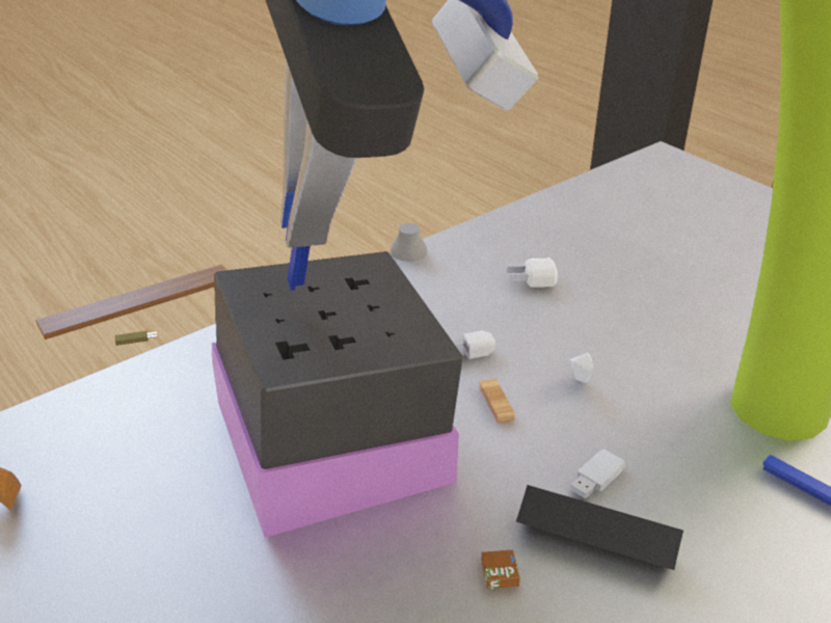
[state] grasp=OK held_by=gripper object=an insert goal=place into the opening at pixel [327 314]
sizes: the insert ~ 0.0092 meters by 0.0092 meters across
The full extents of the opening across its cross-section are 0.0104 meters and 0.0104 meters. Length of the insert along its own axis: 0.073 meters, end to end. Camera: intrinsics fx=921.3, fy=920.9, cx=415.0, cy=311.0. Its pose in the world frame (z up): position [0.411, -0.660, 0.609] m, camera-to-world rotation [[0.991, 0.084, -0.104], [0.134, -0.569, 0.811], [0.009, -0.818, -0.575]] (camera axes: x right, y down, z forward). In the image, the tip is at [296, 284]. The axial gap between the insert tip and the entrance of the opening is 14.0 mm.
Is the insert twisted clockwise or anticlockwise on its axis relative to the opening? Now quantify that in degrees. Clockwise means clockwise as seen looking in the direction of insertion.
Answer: Unclear from this view: probably between 19 deg clockwise and 11 deg anticlockwise. A closer look or another angle would help.
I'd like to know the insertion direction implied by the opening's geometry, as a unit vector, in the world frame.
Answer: [-0.08, -0.04, -1.00]
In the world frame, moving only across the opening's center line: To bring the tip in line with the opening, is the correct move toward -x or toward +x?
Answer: +x
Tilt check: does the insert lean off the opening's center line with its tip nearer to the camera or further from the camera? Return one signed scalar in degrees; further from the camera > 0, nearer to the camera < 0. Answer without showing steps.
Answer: 17
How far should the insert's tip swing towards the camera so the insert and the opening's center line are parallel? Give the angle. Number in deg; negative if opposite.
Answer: 17
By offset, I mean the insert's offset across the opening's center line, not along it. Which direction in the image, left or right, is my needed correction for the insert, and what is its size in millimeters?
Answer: Right, 20 mm
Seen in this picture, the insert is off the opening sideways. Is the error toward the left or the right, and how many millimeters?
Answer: Toward the left, 20 mm
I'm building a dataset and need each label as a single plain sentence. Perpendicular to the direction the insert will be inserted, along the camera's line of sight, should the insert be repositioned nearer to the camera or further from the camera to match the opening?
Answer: It should be repositioned nearer to the camera.
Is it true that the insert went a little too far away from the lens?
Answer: Yes
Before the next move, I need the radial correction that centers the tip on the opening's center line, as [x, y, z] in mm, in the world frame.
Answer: [21.6, -6.1, -1.4]
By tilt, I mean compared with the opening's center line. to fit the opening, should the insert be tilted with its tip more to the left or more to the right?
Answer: right
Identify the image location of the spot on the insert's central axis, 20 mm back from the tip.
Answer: [299, 262]
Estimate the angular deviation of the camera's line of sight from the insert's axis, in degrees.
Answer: 41
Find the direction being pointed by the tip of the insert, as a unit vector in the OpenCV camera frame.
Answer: [-0.20, 0.63, 0.75]
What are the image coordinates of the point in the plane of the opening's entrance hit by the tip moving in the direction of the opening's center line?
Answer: [295, 303]
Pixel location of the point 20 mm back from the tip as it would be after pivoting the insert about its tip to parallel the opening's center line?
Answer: [296, 255]
